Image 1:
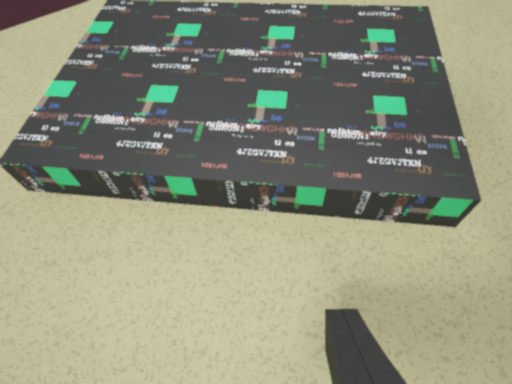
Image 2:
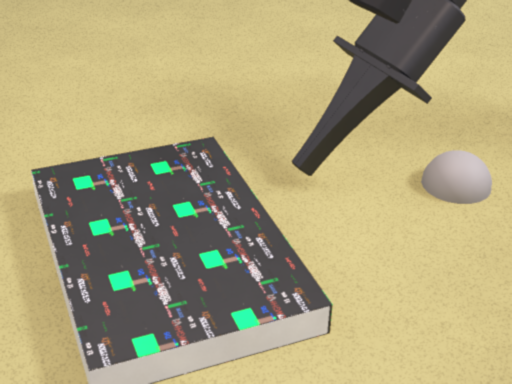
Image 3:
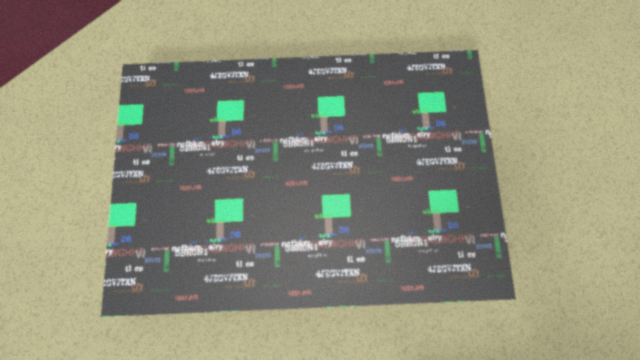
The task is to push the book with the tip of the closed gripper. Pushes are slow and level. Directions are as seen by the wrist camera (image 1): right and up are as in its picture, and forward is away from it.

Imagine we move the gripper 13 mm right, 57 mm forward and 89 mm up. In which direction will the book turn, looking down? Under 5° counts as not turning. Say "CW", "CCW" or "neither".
CCW
